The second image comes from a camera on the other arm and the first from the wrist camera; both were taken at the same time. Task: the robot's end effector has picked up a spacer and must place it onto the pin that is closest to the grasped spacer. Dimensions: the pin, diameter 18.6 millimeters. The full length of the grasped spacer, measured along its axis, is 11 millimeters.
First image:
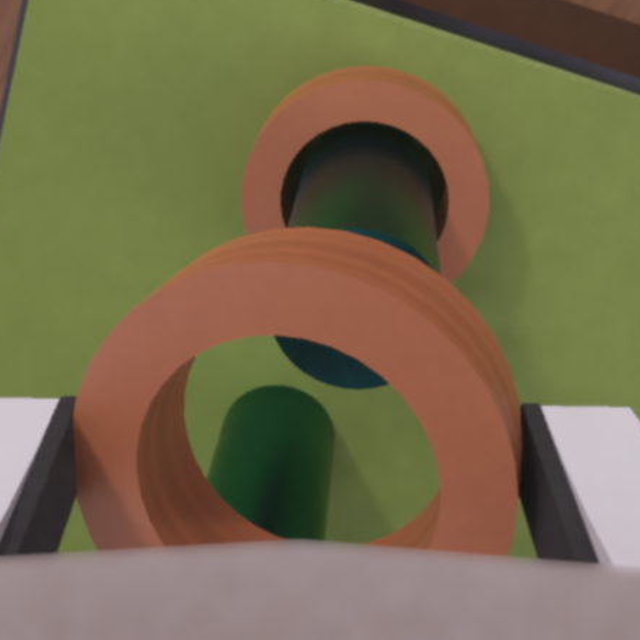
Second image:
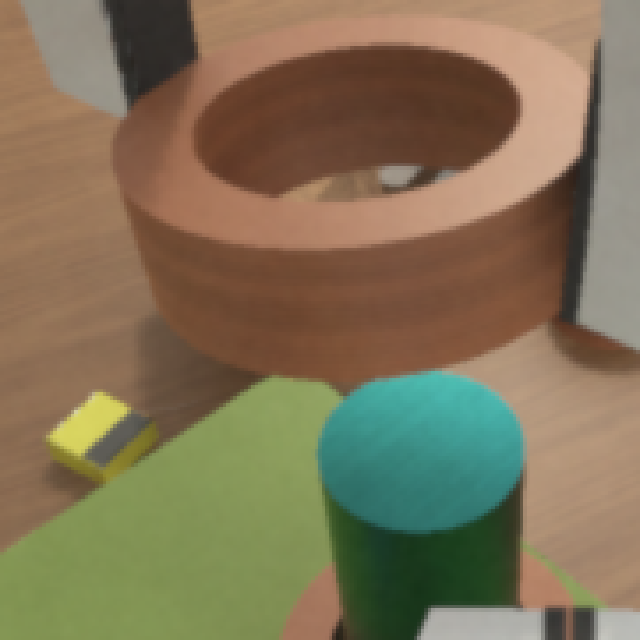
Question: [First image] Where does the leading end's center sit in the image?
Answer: [315, 423]
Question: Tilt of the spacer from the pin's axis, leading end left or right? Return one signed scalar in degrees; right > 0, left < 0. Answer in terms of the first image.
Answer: 9.2
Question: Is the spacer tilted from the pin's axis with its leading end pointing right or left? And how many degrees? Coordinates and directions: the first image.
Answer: 9.2° right
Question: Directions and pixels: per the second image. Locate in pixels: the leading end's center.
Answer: [380, 243]
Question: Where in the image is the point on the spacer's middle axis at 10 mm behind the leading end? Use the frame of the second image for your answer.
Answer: [360, 125]
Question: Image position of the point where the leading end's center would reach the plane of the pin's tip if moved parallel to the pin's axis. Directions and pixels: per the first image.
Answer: [330, 310]
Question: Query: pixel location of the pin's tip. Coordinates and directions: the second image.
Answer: [422, 447]
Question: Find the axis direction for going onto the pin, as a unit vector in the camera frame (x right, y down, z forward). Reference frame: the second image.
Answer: [-0.07, 0.64, 0.76]
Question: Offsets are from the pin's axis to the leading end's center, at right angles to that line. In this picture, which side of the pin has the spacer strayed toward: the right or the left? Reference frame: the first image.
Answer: It has strayed toward the left.
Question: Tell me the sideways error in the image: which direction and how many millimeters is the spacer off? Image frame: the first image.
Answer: Left, 2.7 mm
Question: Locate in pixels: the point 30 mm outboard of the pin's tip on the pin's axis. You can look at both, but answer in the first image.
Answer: [344, 469]
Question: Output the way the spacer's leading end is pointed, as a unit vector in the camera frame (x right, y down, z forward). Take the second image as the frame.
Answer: [0.03, 0.75, 0.66]
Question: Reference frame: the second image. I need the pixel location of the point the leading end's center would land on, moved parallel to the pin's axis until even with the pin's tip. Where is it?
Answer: [395, 436]
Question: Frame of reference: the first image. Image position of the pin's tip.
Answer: [356, 311]
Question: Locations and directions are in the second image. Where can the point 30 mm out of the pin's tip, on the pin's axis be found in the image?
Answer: [406, 185]
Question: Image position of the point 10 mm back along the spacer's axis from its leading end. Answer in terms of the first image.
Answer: [286, 478]
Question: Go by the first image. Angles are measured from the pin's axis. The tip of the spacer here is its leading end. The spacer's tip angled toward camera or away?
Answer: away
